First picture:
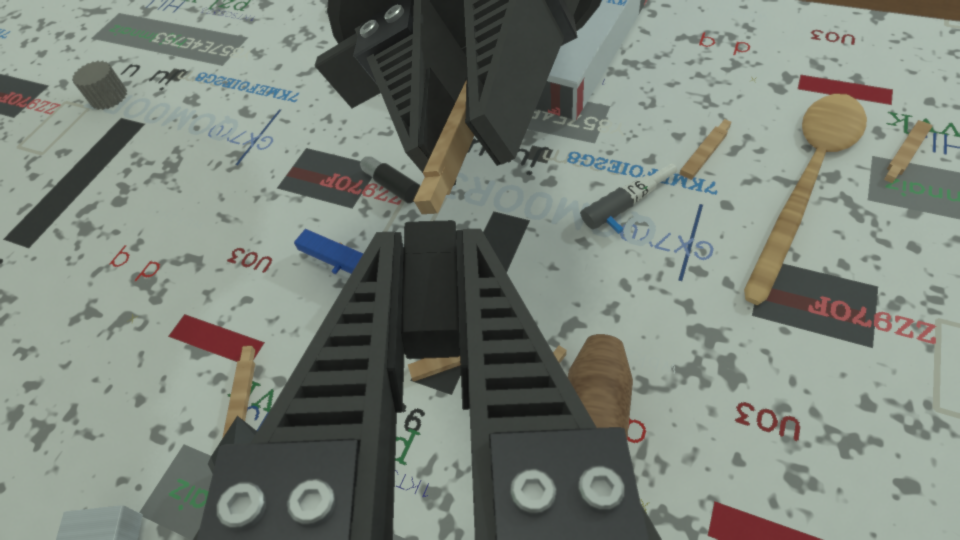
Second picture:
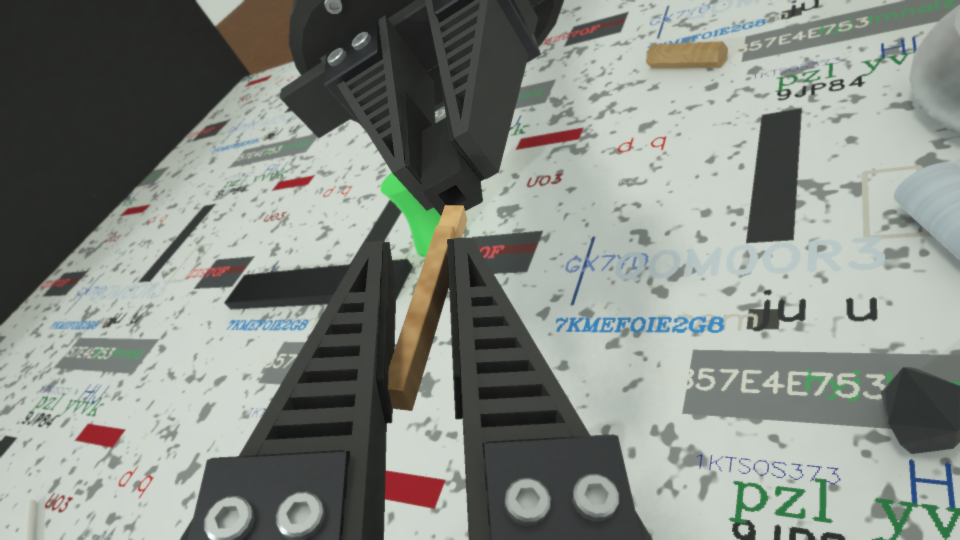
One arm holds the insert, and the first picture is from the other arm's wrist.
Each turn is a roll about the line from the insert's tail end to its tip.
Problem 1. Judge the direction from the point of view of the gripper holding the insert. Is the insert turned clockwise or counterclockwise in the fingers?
Counterclockwise
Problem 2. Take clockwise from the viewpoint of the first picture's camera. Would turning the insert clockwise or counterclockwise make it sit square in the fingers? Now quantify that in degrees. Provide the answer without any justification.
10° counterclockwise
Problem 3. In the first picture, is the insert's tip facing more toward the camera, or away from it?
Toward
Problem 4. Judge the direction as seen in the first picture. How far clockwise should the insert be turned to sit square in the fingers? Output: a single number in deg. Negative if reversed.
-10
